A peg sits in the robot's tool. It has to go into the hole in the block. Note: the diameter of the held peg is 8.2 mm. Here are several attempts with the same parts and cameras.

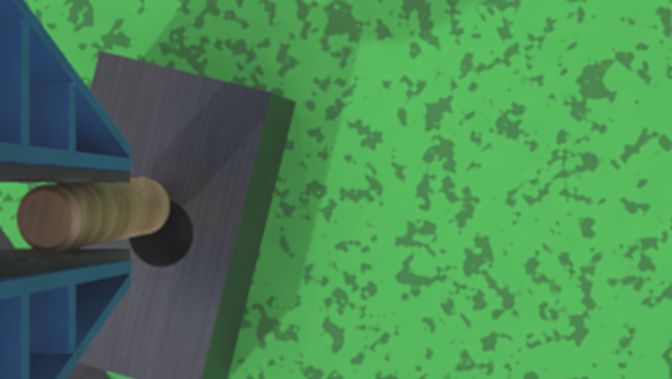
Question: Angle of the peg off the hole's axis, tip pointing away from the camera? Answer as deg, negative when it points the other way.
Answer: 1
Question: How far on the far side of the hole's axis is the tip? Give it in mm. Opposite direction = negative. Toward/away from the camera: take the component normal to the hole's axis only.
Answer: 1
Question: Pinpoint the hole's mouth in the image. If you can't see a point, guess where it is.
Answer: (160, 232)
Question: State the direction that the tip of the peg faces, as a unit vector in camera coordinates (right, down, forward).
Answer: [0.16, -0.05, 0.99]

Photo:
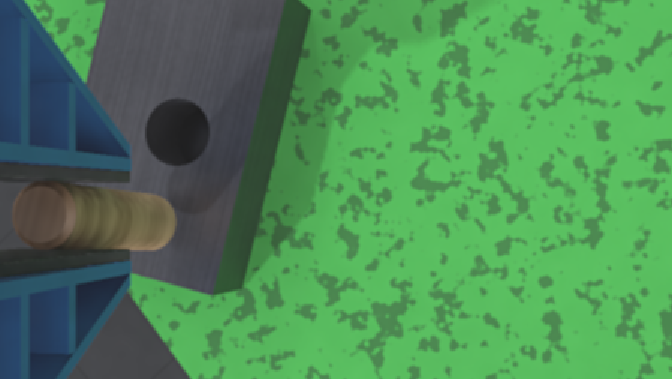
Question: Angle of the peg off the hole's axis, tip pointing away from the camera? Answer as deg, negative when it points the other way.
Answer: -1
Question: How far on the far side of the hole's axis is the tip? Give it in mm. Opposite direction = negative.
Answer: 0
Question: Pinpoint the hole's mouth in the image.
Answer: (177, 132)
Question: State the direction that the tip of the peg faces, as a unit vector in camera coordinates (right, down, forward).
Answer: [0.21, 0.05, 0.98]

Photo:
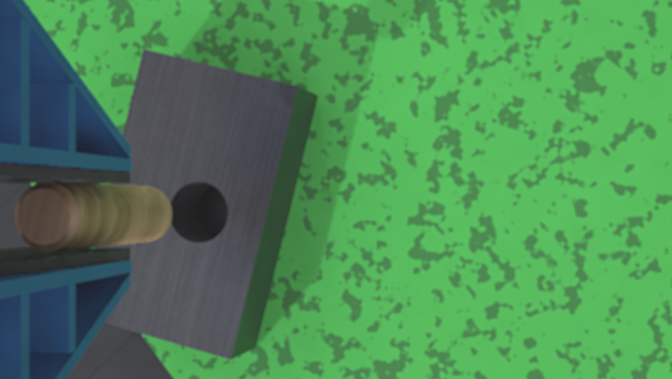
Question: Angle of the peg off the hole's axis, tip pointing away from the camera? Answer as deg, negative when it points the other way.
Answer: 0
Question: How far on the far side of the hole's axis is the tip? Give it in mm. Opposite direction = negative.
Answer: 0
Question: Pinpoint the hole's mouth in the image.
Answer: (198, 212)
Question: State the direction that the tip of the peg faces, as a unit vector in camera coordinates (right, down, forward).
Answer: [0.18, 0.00, 0.98]

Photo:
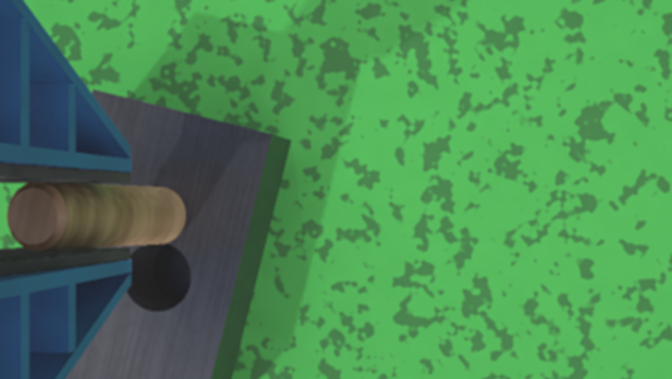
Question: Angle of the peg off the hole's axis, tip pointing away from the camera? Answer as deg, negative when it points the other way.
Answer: -10
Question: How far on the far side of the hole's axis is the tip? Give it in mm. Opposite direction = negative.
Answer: -2
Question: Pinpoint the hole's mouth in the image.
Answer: (157, 276)
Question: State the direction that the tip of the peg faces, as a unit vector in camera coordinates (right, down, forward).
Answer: [0.29, 0.01, 0.96]

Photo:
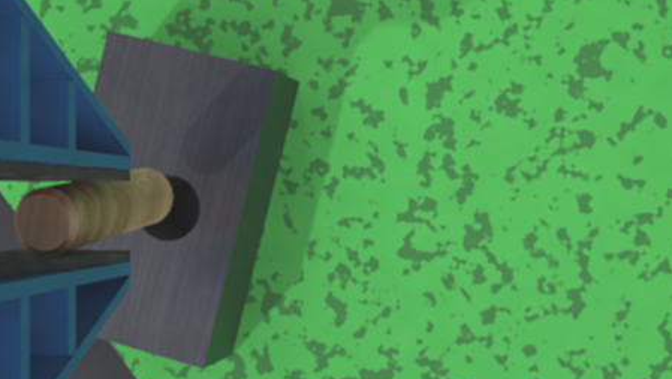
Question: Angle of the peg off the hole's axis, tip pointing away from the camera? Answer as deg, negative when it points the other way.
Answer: 0
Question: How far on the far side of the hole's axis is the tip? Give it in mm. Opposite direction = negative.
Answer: 0
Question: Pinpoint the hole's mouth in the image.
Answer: (167, 208)
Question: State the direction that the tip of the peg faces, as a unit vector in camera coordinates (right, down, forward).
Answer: [0.19, -0.10, 0.98]

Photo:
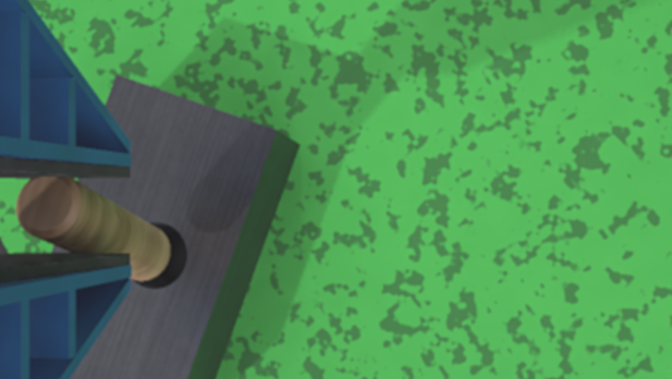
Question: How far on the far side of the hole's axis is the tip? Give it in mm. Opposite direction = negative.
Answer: -2
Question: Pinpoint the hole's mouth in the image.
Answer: (155, 255)
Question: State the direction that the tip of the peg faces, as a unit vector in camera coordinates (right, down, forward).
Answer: [0.17, 0.23, 0.96]

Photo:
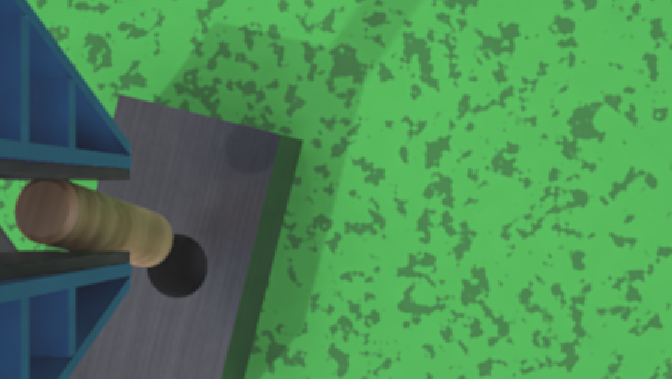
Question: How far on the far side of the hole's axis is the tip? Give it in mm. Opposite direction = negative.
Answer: -1
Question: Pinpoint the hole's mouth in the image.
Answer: (176, 265)
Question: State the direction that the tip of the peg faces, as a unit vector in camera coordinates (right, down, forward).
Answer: [0.19, 0.14, 0.97]

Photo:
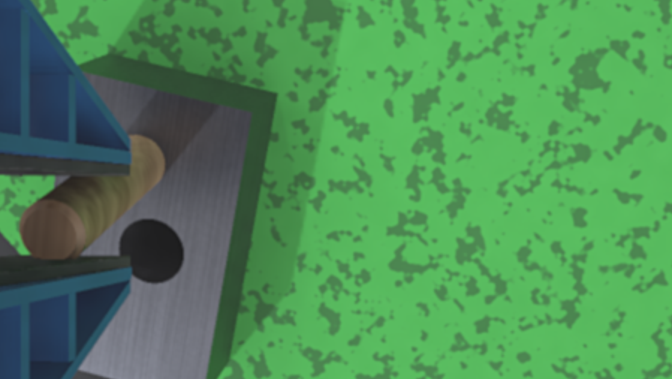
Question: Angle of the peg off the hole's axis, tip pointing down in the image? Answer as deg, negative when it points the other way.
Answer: -2
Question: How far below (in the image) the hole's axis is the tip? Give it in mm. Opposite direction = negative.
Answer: -14
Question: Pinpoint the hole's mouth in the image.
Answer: (151, 251)
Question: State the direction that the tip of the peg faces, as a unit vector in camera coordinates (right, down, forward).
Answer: [0.13, -0.30, 0.94]
